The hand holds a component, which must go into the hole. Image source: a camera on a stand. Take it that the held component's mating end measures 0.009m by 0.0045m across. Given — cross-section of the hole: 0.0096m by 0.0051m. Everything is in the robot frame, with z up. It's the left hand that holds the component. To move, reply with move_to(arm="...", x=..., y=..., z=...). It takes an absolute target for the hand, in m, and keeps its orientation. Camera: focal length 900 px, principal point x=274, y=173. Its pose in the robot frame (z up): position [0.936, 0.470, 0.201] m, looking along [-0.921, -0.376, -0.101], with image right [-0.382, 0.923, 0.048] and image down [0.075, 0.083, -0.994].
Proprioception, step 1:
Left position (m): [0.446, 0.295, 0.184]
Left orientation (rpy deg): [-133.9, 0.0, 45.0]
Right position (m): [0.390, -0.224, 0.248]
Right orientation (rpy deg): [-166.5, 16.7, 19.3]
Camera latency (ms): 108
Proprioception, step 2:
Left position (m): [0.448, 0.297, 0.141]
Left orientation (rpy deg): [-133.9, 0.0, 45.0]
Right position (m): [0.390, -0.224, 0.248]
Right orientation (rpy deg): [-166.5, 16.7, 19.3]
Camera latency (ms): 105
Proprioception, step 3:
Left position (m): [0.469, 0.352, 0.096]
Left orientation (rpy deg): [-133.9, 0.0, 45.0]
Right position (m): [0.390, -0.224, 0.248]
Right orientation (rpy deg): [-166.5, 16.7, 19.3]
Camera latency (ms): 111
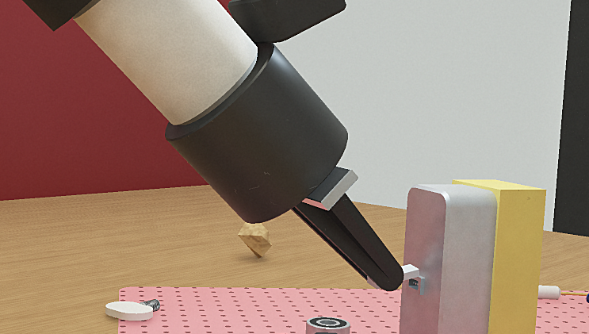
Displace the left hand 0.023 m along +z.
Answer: move_to(arm="left", x=0.469, y=0.352, z=0.119)

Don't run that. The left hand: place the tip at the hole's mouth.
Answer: move_to(arm="left", x=0.466, y=0.351, z=0.088)
